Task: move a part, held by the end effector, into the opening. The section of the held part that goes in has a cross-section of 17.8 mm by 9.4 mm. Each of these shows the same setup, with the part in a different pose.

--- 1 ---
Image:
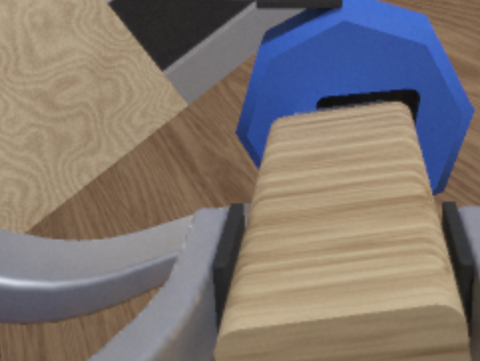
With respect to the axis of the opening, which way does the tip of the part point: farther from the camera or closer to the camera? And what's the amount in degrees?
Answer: 0.0 degrees
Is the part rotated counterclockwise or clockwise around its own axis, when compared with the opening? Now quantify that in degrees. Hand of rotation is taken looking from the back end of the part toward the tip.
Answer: Counterclockwise, 2.5 degrees
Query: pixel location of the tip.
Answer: (342, 128)
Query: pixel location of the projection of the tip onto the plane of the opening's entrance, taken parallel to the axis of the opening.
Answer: (342, 128)

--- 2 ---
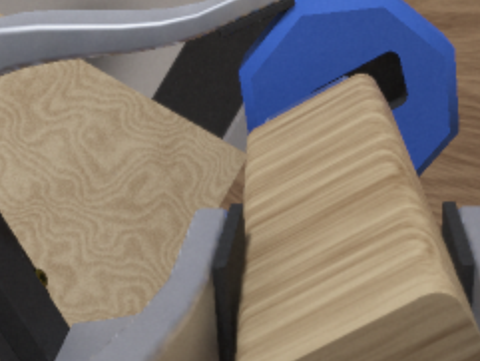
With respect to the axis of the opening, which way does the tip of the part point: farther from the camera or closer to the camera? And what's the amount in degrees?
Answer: Closer, 5.3 degrees
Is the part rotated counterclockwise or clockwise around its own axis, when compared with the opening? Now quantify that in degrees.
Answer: Counterclockwise, 0.4 degrees
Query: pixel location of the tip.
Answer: (317, 115)
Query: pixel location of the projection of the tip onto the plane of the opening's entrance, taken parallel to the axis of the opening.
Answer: (316, 104)

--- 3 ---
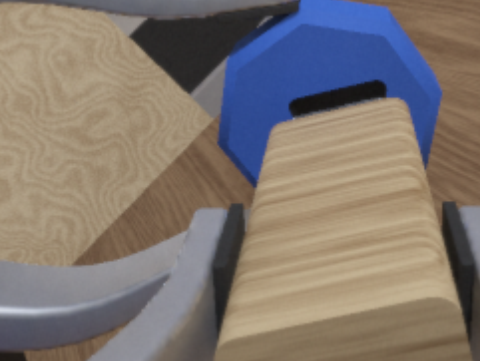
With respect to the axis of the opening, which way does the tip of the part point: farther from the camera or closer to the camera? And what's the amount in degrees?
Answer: 0.0 degrees
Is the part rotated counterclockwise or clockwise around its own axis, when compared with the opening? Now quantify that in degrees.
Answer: 0.0 degrees
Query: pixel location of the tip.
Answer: (342, 128)
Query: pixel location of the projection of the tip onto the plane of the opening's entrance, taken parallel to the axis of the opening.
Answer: (342, 118)

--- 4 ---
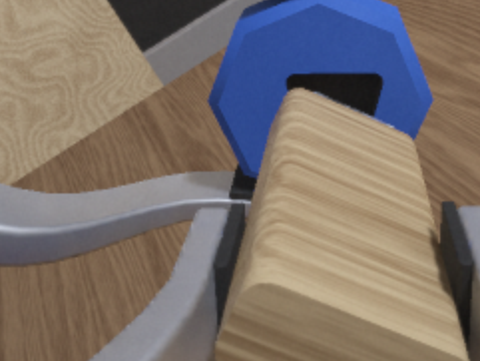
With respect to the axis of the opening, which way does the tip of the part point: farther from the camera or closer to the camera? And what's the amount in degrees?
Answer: 0.0 degrees
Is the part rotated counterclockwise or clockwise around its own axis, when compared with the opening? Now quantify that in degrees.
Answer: Clockwise, 25.6 degrees
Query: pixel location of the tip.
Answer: (342, 128)
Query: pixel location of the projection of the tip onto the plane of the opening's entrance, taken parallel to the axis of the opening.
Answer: (342, 110)

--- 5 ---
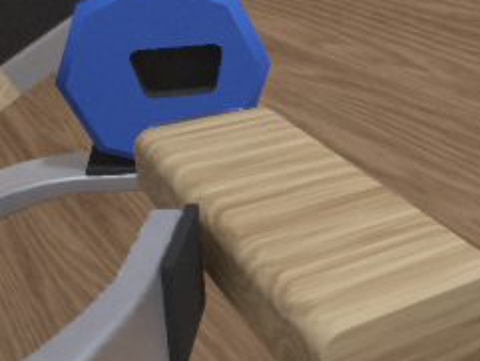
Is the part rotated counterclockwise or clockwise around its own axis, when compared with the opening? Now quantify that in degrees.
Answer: Clockwise, 1.9 degrees
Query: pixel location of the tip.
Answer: (197, 138)
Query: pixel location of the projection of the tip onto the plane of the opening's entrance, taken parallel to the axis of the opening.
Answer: (196, 87)
